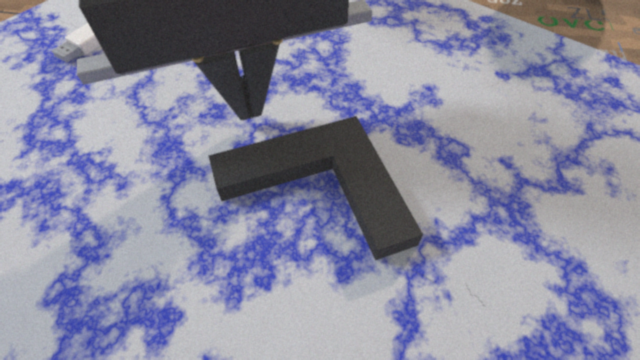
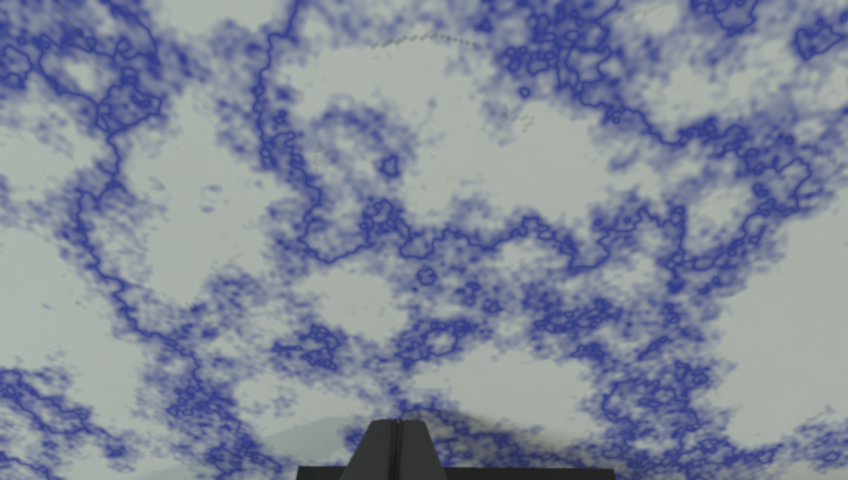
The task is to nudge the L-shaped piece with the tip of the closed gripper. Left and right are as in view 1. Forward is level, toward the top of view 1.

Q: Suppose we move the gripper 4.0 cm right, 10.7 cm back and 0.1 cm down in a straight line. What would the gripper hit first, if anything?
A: The L-shaped piece
